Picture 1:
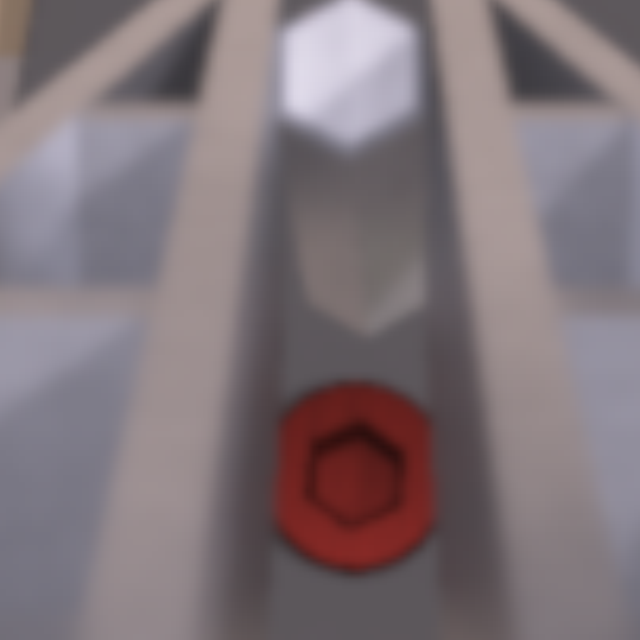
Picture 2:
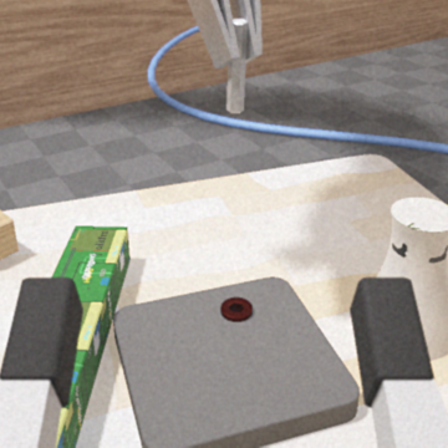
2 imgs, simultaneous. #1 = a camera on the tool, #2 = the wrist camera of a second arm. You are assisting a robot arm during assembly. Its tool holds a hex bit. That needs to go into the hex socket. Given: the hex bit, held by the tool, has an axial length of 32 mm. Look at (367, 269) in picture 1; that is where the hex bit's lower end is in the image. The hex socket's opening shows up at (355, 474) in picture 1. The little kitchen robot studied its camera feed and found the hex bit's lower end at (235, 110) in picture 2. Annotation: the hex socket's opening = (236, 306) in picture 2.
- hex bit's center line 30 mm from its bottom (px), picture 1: (351, 88)
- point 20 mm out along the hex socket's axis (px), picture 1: (355, 436)
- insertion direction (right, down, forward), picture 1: [0.00, 0.35, 0.94]
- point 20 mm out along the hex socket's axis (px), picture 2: (237, 266)
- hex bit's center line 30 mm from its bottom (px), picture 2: (238, 28)
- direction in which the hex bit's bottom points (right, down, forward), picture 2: [-0.02, 0.90, 0.44]
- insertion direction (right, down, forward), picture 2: [0.01, 0.90, 0.43]
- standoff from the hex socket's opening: 86.7 mm
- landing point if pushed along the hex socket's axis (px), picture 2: (234, 304)
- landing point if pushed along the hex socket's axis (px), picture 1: (363, 495)
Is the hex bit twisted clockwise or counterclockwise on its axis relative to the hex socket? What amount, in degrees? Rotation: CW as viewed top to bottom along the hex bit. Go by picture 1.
counterclockwise, 7°
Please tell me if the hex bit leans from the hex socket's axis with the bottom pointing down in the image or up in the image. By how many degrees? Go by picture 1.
down, 2°
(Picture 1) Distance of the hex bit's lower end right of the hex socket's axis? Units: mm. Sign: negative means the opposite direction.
0.5
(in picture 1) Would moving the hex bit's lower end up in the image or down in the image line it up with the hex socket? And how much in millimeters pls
up, 1.4 mm
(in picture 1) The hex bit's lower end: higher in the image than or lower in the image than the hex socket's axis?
lower
